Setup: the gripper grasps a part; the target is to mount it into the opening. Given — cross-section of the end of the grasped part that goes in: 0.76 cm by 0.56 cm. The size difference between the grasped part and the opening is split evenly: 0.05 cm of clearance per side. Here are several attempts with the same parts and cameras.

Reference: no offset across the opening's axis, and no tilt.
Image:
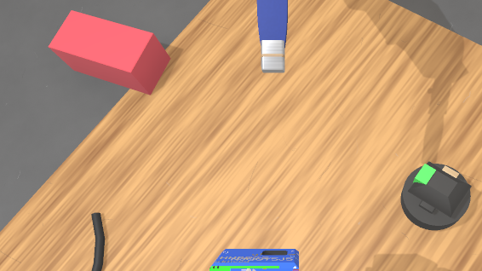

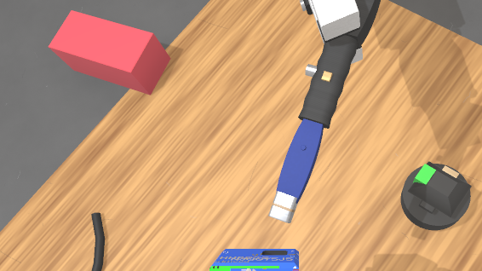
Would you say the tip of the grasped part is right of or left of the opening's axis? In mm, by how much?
right, 2 mm
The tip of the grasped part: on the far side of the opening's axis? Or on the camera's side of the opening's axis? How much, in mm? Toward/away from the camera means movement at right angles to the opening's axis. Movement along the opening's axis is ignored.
0 mm
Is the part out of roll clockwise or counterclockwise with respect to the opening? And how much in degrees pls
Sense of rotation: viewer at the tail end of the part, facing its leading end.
clockwise, 13°
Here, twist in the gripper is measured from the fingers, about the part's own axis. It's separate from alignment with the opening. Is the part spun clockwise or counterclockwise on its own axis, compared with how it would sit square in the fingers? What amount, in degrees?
0°
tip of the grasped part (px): (279, 219)
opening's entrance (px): (274, 252)
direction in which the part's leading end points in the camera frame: [-0.33, 0.94, 0.00]

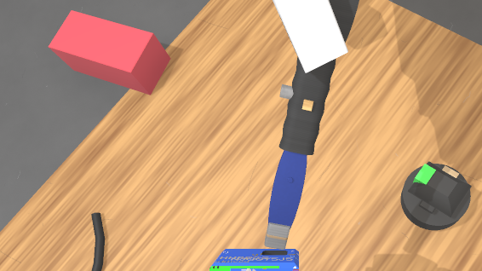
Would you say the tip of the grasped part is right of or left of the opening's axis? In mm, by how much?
0 mm
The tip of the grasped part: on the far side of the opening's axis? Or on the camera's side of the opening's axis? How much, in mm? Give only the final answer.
far side, 3 mm
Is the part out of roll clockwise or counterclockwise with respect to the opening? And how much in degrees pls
counterclockwise, 4°
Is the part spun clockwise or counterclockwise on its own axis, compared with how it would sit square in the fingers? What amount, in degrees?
0°
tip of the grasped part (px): (274, 244)
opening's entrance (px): (274, 252)
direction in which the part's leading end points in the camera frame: [-0.22, 0.89, 0.39]

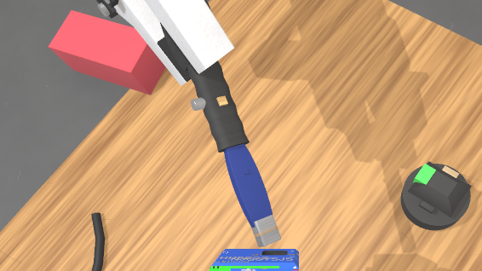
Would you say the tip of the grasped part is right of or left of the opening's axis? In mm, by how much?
left, 2 mm
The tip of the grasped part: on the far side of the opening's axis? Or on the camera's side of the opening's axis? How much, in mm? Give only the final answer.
far side, 1 mm
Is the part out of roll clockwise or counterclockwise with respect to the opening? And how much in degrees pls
counterclockwise, 33°
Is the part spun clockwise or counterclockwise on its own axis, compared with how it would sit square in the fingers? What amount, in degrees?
counterclockwise, 7°
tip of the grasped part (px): (270, 243)
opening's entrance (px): (274, 252)
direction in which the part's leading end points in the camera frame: [0.35, 0.94, 0.05]

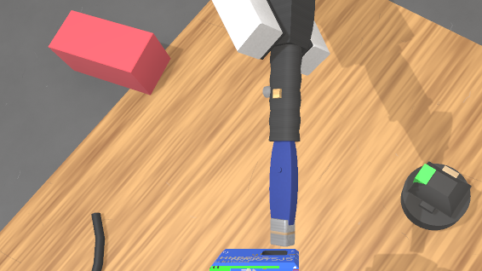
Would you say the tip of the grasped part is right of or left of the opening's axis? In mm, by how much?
right, 3 mm
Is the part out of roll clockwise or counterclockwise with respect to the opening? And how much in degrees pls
clockwise, 38°
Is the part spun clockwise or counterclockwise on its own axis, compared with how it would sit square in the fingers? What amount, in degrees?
counterclockwise, 2°
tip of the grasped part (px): (282, 244)
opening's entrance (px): (274, 252)
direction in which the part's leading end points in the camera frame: [-0.02, 0.99, 0.11]

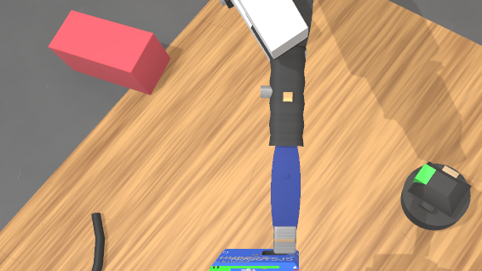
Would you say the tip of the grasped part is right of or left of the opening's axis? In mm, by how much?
right, 3 mm
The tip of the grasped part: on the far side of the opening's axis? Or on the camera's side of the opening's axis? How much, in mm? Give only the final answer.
camera's side, 3 mm
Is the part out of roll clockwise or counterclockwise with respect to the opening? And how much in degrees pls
counterclockwise, 5°
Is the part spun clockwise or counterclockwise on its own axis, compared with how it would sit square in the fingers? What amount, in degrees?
counterclockwise, 5°
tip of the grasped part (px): (284, 251)
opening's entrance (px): (274, 252)
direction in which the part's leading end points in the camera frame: [-0.02, 0.99, 0.14]

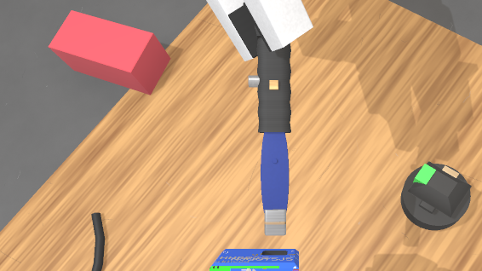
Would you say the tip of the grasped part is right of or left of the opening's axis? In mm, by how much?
0 mm
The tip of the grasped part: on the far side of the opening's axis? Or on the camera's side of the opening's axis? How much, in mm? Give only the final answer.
far side, 3 mm
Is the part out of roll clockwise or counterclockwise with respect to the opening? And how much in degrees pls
counterclockwise, 2°
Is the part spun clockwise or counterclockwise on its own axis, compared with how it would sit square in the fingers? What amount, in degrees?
clockwise, 24°
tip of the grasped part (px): (275, 234)
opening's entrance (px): (274, 252)
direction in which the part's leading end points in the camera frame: [0.00, 0.99, 0.14]

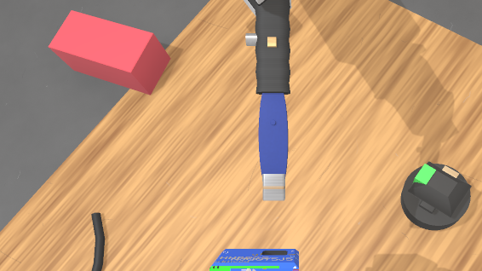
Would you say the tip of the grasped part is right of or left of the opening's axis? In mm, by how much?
0 mm
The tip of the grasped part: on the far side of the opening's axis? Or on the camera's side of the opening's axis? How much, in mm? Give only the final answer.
0 mm
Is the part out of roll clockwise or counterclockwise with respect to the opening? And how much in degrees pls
0°
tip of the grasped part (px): (274, 199)
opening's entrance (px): (274, 252)
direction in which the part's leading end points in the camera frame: [0.00, 0.99, 0.14]
